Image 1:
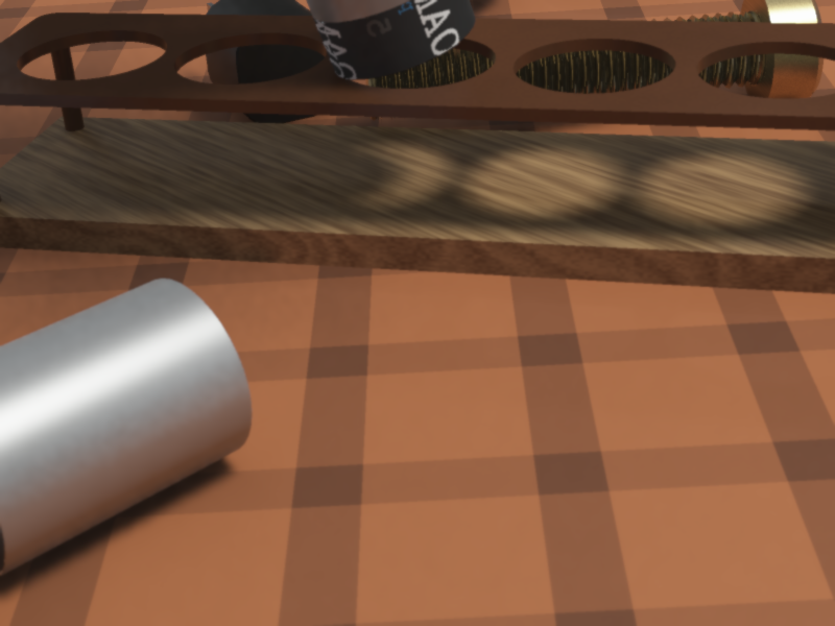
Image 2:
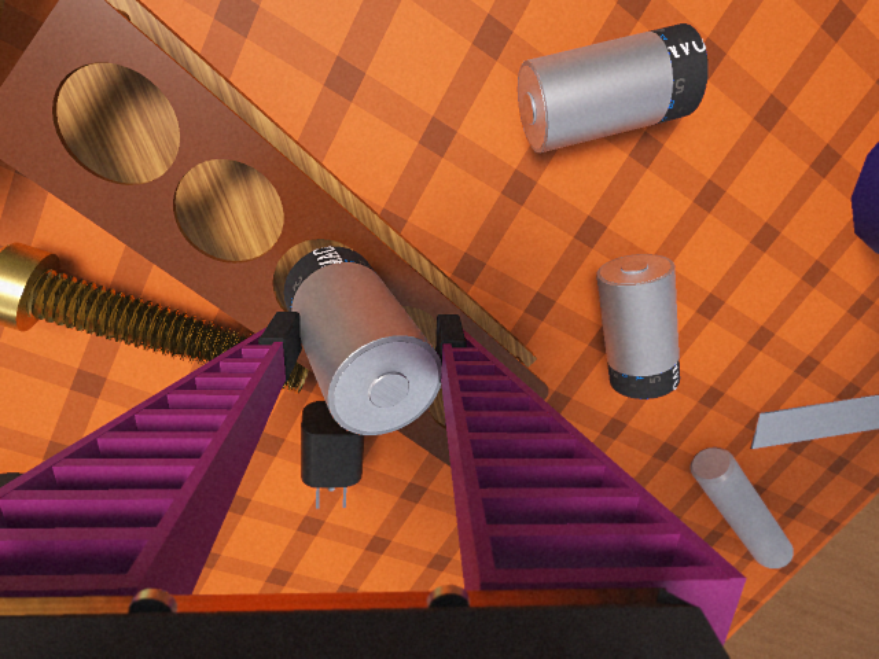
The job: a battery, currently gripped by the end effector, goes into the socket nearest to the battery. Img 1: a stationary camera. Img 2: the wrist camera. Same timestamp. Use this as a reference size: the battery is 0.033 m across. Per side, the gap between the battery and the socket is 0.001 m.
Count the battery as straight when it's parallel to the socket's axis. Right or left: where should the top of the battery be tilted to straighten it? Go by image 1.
right

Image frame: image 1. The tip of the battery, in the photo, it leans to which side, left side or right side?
right

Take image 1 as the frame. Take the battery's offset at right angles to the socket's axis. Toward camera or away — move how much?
2 mm away from the camera.

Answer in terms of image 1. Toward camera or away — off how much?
2 mm toward the camera.

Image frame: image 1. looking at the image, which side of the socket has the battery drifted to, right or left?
left

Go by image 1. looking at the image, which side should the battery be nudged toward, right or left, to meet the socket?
right

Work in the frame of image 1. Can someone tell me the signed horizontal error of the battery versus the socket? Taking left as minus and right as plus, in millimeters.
-3 mm
